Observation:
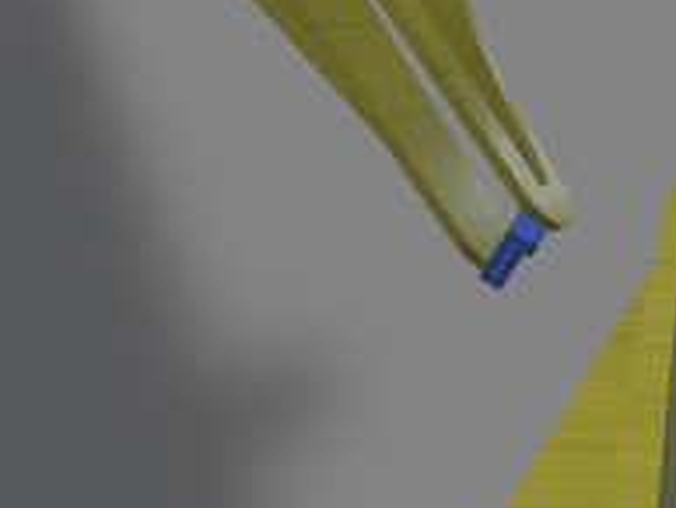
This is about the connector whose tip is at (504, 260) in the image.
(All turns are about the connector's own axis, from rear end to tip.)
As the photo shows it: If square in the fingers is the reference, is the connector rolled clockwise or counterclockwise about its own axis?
counterclockwise
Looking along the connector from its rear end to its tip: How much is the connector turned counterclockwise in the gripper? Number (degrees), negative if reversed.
-20
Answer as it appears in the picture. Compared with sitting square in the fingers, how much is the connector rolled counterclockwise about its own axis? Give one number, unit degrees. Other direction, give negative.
20
